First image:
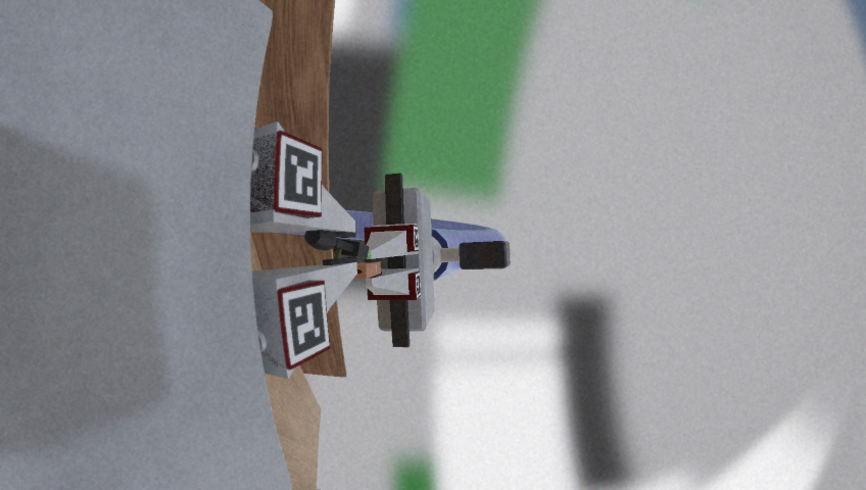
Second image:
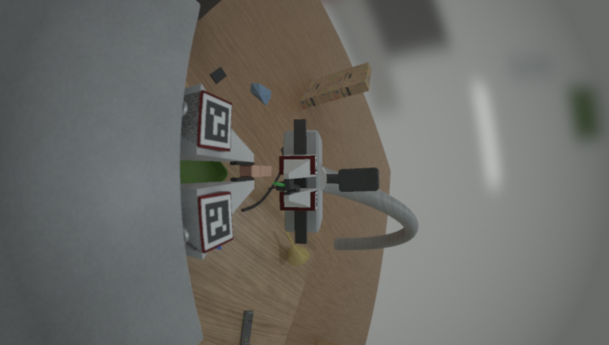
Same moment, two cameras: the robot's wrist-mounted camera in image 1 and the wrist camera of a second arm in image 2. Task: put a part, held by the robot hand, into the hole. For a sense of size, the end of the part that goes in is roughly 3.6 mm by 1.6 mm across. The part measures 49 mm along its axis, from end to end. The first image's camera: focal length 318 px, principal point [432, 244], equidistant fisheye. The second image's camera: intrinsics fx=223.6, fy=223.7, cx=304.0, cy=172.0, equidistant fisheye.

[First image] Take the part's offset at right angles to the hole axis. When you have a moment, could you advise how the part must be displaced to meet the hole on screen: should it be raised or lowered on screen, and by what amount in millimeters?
Lowered, 6.3 mm

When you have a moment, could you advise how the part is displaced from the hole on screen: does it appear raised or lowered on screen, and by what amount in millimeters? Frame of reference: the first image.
Raised, 6.3 mm

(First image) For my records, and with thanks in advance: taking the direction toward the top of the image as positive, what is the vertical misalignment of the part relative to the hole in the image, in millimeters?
+6.3 mm

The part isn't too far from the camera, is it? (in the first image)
No, it isn't.

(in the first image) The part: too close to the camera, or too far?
Too close

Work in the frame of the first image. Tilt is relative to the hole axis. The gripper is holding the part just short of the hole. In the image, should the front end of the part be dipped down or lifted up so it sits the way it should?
up

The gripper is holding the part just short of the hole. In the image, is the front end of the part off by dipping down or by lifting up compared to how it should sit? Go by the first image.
down

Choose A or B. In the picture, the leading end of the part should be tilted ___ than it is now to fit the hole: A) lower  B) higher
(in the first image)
B
